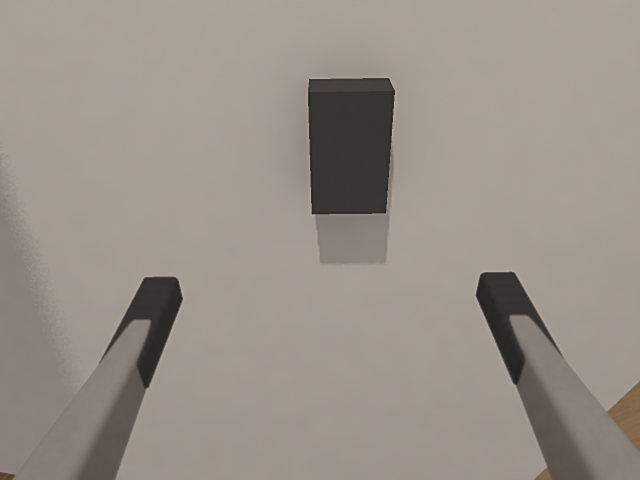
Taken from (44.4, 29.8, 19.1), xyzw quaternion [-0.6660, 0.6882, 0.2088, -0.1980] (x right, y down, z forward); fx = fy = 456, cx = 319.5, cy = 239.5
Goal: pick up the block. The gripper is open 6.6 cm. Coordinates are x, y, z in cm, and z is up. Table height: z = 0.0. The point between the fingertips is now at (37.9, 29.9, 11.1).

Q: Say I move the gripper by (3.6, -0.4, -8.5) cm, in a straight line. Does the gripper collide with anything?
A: No.

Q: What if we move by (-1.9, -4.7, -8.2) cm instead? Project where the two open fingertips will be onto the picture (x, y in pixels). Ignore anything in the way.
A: (362, 189) and (530, 187)

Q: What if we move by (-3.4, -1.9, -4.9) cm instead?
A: (289, 273) and (476, 270)
